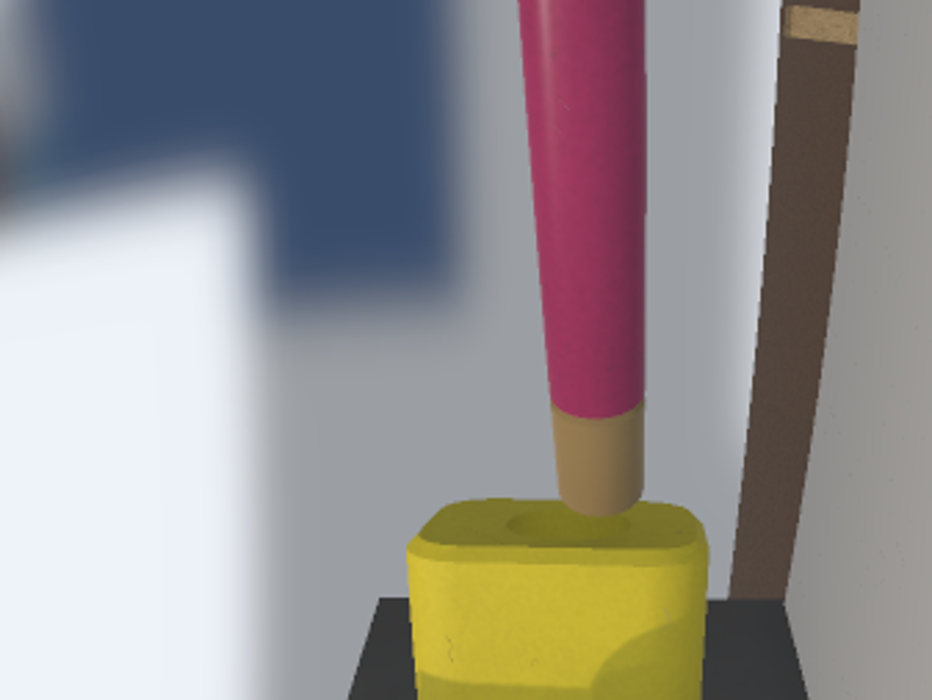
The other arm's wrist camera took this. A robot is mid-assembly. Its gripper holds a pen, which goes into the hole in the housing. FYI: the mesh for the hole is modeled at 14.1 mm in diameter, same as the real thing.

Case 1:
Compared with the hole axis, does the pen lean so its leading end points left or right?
Right
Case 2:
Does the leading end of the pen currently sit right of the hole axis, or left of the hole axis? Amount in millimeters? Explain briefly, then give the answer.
Leading end at [601, 492], hole at [568, 523]
Gap along the axis ≈ 4.2 mm
Pushed straight in, it lands at [600, 530]
Its miss has a component of 31.9 px right
Scale that way ≈ 9.02 px/mm
Offset = 31.9 / 9.02 = 3.5 mm
Answer: Right, 3.5 mm
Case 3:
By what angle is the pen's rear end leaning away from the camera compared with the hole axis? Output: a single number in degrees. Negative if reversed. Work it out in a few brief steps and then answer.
If it were straight, the pen would be seen about 77° from end-on
It's seen about 46° from end-on
Its rear end leans 77 - 46 = 31° closer to the camera, so its leading end points farther from the camera
Answer: -31
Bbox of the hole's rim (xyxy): [506, 508, 631, 540]
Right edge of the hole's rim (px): [631, 523]
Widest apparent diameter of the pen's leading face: 67 px
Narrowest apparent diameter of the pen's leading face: 46 px
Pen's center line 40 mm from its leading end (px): [587, 131]
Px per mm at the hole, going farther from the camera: 2.3
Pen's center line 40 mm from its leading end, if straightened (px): [605, 119]
